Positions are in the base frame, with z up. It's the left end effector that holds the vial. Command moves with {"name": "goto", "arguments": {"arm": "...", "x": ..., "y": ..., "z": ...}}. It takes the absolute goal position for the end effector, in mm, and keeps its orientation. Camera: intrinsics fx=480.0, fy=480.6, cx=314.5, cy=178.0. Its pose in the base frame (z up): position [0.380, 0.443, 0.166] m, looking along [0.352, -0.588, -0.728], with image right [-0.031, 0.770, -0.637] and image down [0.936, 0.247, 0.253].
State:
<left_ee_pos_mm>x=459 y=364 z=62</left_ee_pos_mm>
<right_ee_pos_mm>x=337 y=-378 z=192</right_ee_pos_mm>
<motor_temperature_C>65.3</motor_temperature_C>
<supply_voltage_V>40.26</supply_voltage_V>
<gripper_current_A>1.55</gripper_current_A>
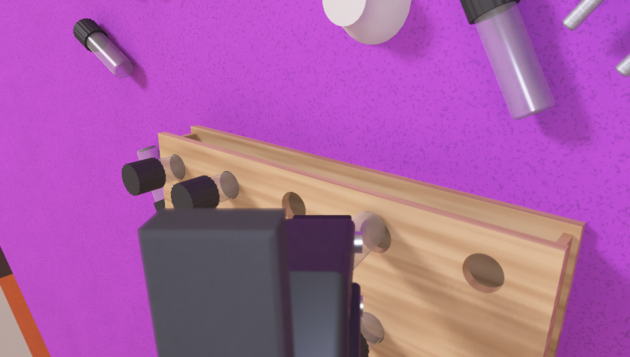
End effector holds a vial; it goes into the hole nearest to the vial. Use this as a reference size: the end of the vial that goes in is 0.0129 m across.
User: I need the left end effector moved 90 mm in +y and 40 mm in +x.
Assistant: {"name": "goto", "arguments": {"arm": "left", "x": 499, "y": 454, "z": 62}}
